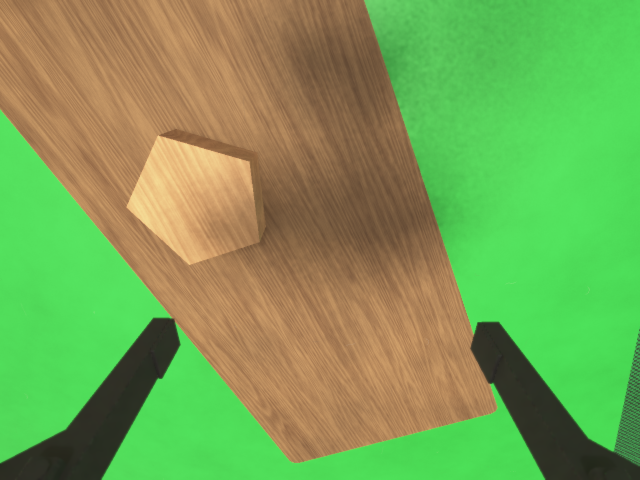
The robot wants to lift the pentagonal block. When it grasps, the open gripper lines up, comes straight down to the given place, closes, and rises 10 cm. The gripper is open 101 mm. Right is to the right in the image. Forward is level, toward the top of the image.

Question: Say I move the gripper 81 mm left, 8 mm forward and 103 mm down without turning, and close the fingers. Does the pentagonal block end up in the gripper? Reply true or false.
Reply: true

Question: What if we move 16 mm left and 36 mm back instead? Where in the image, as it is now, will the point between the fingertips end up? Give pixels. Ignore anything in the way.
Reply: (284, 403)

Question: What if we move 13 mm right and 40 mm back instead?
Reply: (355, 410)

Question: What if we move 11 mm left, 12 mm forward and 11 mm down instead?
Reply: (293, 284)

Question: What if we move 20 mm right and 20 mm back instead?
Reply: (377, 375)
